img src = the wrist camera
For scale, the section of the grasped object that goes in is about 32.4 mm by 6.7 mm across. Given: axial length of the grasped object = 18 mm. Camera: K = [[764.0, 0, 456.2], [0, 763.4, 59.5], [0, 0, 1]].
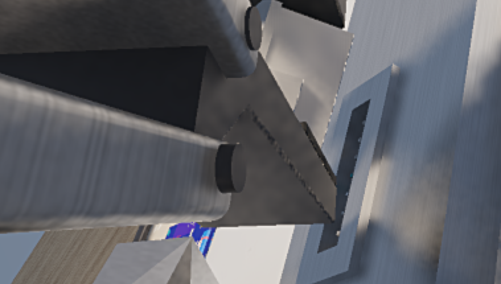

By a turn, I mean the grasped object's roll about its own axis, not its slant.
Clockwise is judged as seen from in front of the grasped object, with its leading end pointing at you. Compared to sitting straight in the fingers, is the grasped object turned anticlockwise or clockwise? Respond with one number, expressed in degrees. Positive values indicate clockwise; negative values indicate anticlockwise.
-26

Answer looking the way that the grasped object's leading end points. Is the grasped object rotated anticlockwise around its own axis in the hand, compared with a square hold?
no
